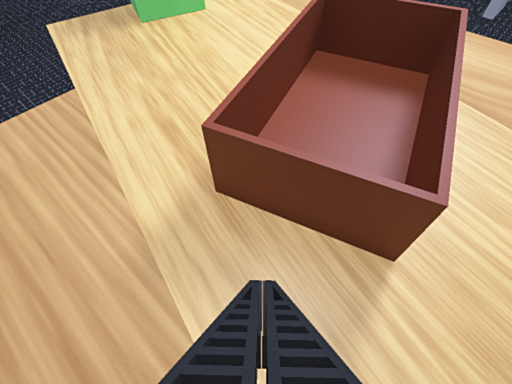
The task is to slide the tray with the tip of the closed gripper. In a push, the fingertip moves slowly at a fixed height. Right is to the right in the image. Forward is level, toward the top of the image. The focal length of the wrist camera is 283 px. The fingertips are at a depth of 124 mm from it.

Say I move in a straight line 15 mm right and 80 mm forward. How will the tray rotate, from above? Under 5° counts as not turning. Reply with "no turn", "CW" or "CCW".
CW
